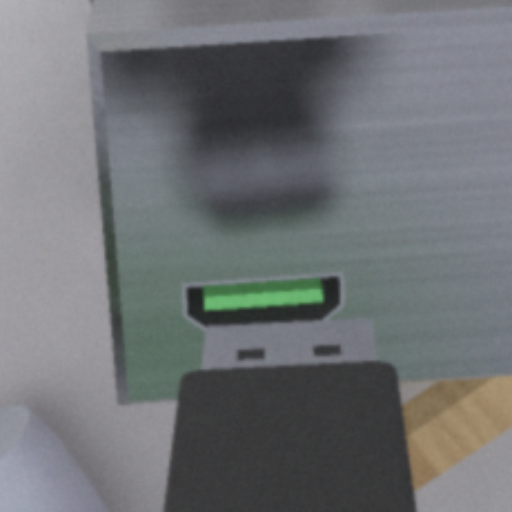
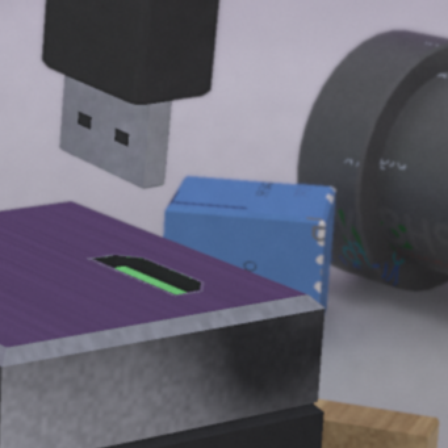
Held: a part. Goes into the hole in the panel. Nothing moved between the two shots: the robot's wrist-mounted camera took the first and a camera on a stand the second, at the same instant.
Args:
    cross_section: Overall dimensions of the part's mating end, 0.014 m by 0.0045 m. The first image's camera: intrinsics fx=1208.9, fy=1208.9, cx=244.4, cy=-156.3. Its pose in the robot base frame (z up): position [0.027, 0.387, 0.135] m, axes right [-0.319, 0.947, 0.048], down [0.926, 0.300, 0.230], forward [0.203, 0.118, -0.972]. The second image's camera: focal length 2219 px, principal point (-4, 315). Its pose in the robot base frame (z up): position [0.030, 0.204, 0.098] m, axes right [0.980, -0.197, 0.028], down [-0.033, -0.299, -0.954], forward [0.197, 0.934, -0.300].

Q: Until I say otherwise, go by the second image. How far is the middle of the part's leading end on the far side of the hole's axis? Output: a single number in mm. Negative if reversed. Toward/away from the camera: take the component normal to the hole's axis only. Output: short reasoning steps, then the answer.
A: The second image: tip at (117, 166), hole at (152, 273)
The first image: tip at (290, 344), hole at (264, 304)
Let g be the gap along the axis, d the offset away from the second image's camera, and s the offset to the right in the second image
s ≈ -4.0 mm
In the second image it looks 10.6 mm out along the axis: 0.96 g + 0.28 d = 10.6
In the first image it looks 1.9 mm across the axis (right is positive): 0.77 d - 0.64 s = 1.9
Solving: g = 11.3 mm, d = -0.9 mm
Answer: -0.9
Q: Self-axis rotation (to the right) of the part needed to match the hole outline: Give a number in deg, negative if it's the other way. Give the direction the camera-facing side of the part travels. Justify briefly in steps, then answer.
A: Across its tip, its midline runs from (99, 169) to (135, 163)
Matched to the hole, that would run from (99, 169) to (135, 164)
So it's rolled about 2° to the right
Answer: -2
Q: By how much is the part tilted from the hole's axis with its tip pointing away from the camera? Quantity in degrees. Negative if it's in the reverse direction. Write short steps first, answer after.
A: If it were straight, the part would be seen about 76° from end-on
It's seen about 72° from end-on
Its rear end leans 76 - 72 = 4° nearer to the camera, so its tip points further from the camera
Answer: 4
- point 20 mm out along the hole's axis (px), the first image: (280, 458)
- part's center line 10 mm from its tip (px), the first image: (291, 425)
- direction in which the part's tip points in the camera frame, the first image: [0.03, -0.22, 0.98]
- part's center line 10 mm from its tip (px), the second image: (125, 70)
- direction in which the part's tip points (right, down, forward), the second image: [-0.06, 0.93, 0.37]
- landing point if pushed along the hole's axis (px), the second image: (112, 273)
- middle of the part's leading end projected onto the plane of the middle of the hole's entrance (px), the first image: (280, 268)
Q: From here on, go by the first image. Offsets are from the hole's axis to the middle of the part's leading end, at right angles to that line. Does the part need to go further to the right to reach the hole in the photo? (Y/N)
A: N
